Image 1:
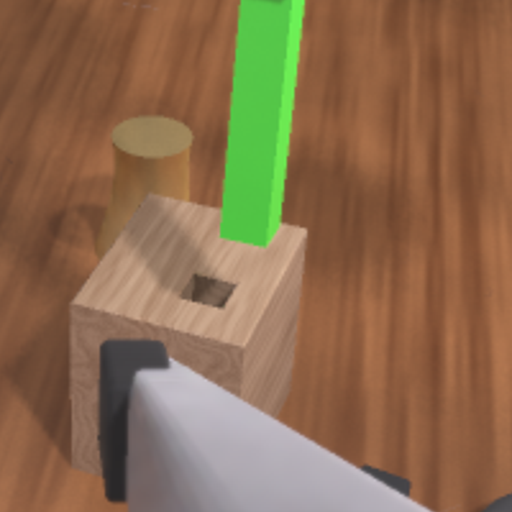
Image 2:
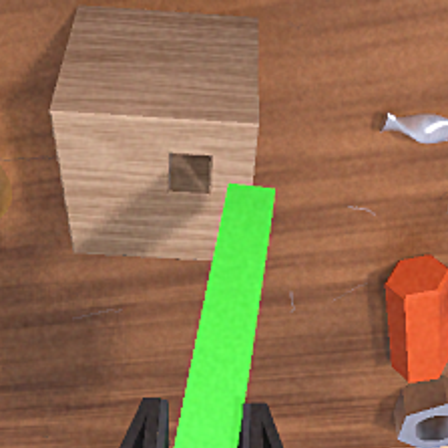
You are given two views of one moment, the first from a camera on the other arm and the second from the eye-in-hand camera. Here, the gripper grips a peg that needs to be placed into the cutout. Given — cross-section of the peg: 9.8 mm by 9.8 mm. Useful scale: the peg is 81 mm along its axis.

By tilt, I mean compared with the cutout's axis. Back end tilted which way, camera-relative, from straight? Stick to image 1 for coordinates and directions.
Away from the camera.

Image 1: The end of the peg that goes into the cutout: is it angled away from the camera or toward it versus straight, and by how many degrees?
Toward the camera, 6.4°

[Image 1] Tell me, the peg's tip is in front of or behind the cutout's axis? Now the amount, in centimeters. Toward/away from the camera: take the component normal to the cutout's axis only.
1.69 cm in front

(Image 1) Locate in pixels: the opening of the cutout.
(207, 289)

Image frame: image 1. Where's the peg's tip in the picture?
(249, 232)

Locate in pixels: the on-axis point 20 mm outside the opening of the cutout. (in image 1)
(212, 214)

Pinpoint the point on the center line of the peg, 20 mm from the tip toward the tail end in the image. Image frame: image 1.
(258, 143)

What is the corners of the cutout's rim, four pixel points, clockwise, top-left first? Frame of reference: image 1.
(193, 271), (236, 282), (222, 307), (178, 296)

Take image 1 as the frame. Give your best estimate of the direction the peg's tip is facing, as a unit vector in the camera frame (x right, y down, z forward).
[-0.02, 0.87, 0.49]

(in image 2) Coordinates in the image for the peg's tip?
(250, 206)

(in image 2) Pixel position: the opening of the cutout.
(189, 175)

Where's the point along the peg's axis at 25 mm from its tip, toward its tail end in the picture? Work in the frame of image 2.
(235, 289)

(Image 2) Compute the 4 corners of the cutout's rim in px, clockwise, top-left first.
(168, 154), (210, 157), (209, 194), (169, 192)

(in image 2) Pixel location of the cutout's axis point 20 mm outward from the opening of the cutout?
(185, 228)

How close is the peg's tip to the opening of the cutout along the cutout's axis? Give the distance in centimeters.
2.75 cm

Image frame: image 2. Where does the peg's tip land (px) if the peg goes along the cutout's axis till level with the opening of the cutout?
(250, 130)

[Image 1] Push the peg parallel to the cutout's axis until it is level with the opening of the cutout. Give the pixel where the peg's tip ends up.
(241, 338)

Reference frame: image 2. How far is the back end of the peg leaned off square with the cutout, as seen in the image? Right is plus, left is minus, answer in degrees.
-6.4°

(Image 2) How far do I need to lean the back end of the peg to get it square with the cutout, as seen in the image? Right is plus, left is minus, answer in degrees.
6.4°
